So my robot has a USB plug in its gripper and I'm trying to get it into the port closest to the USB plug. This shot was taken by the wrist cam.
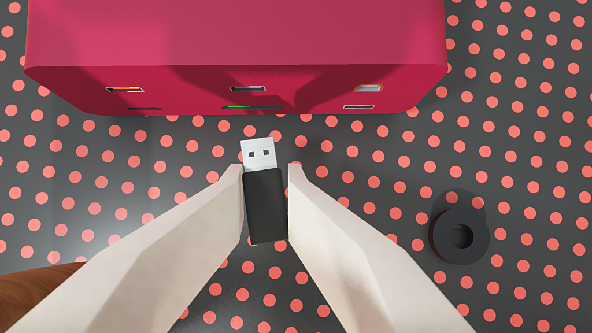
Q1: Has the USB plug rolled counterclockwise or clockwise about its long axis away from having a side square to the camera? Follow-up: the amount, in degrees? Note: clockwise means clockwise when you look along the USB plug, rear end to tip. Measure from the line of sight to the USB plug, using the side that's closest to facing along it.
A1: counterclockwise, 1 degree

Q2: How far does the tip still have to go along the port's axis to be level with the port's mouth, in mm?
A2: 20.5 mm

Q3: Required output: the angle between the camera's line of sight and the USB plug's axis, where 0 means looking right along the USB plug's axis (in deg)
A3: 76 degrees

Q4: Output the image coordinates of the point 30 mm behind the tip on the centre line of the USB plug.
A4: (268, 221)

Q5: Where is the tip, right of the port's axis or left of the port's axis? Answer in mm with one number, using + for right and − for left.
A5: 3.3

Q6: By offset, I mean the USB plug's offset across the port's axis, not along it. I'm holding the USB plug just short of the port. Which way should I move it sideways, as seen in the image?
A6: Left.

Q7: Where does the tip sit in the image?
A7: (257, 139)

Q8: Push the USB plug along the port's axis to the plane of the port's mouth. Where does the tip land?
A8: (256, 85)

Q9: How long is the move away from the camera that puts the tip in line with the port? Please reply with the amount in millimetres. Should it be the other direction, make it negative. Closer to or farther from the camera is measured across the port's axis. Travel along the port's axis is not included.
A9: 4.4

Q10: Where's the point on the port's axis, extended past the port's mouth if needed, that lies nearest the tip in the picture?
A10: (247, 141)

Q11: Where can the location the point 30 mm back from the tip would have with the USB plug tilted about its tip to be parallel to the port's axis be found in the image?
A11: (257, 222)

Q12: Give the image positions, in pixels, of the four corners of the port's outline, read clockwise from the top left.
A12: (230, 87), (264, 86), (264, 90), (232, 90)

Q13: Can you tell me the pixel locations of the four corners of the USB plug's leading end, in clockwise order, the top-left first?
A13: (240, 140), (273, 135), (273, 138), (241, 143)

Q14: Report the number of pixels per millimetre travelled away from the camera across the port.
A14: 0.8

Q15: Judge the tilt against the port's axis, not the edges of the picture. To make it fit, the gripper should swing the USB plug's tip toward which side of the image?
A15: Right

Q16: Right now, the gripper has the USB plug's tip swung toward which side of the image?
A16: Left

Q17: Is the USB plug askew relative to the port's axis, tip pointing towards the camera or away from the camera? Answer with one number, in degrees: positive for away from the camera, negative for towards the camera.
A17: 3

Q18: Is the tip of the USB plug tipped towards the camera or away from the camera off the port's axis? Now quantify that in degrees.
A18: away, 3 degrees

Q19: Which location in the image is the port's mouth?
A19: (247, 88)

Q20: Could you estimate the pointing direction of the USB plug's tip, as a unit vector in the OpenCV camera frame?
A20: [-0.15, -0.97, 0.18]

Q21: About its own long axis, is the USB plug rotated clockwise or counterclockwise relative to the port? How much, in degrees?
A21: 0 degrees
